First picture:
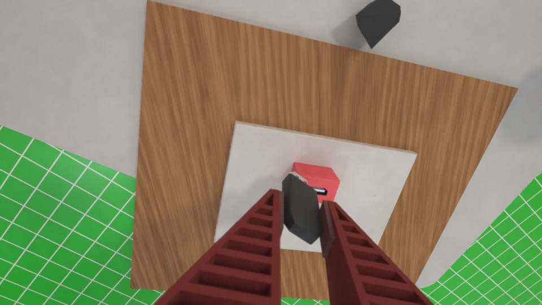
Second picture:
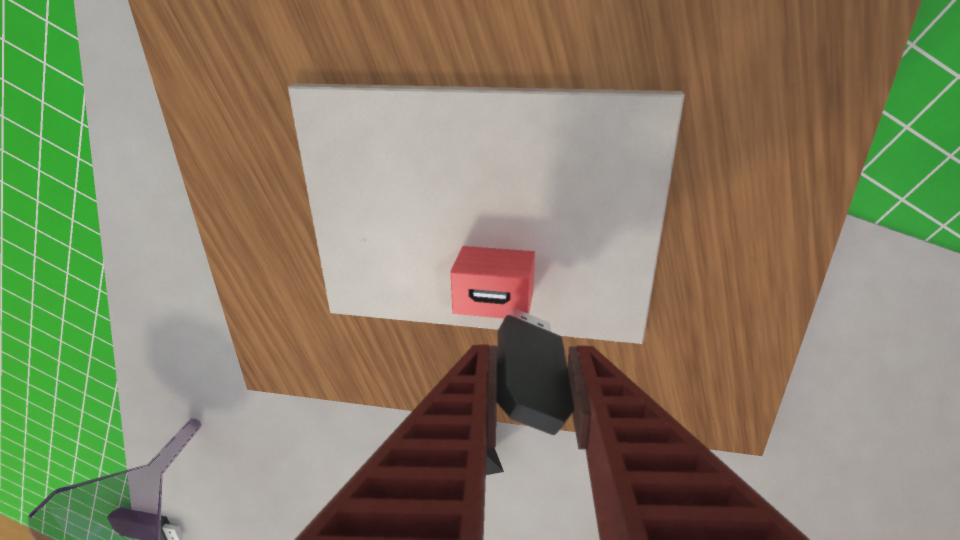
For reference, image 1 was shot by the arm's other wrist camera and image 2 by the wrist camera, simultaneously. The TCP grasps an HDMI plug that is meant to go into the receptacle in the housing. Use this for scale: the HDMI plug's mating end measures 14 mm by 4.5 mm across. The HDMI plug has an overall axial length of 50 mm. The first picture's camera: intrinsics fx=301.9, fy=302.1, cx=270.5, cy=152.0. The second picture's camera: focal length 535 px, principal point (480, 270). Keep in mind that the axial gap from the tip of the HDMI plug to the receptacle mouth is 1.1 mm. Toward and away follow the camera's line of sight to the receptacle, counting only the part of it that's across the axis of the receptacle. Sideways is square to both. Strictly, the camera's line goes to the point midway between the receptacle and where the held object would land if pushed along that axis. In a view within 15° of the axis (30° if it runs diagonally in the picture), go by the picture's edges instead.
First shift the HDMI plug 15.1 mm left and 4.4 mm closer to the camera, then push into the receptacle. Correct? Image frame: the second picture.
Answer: Not yet. Swing the HDMI plug's back end 8° left and 6° farther from the camera, pivoting on its tip. Twist it 25° counterclockwise, as seen from its back end. Then make that move, and guide it straight in.
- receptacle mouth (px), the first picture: (316, 190)
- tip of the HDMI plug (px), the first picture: (298, 178)
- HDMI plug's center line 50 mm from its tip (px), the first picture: (303, 234)
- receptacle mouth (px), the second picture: (489, 296)
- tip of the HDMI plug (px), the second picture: (528, 320)
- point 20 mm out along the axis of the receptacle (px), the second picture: (478, 330)
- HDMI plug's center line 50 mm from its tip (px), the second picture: (536, 419)
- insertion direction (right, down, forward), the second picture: [0.19, -0.49, 0.85]
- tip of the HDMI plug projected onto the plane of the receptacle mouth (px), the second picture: (529, 318)
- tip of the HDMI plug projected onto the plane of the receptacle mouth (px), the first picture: (298, 177)
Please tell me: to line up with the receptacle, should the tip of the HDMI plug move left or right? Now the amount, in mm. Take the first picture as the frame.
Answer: right, 6.8 mm
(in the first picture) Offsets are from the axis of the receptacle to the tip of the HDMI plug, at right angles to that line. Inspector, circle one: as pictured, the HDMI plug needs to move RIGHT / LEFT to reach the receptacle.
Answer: Right
